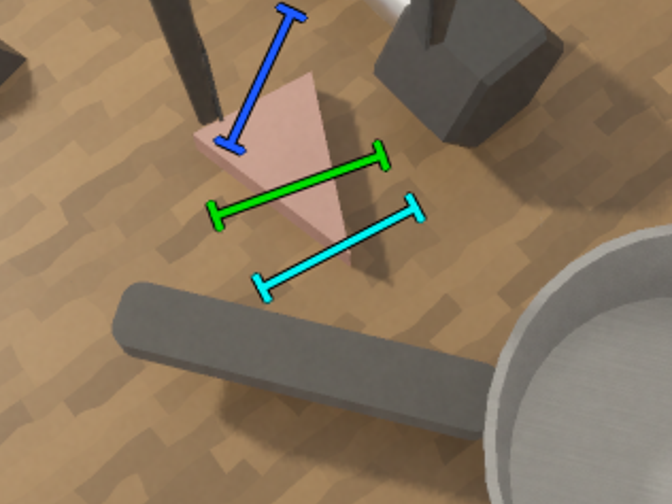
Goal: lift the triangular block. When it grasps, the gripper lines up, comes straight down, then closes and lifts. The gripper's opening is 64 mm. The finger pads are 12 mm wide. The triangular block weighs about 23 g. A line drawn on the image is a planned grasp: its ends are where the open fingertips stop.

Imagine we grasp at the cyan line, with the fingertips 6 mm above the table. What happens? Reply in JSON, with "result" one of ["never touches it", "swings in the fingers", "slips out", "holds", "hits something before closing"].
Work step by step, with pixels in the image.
Open fingertips: [261, 288] and [415, 207]
Way in: clear.
The fingers overlap it by 8 mm from their tips.
Width at the pads: 8 mm
Once gripped, the pads press on it about 20° from head-on.
Weight: about 23 g
Center of mass: [284, 158], 41 mm horizontally from the middle of where it's gripped
The pads can hold that.
Answer: {"result": "holds"}
